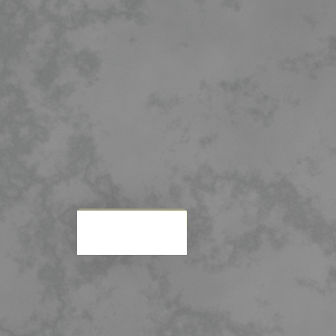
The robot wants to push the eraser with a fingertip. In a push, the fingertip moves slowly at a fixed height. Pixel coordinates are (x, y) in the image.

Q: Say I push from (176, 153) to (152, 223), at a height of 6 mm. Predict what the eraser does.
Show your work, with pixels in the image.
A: In the image, it goes mostly down.
The center of mass is at (131, 231).
The push's line passes right of the center of mass.
Pushing down, right of the center of mass, turns it clockwise.
Answer: It slides, and turns clockwise by about 20° (seen from above).
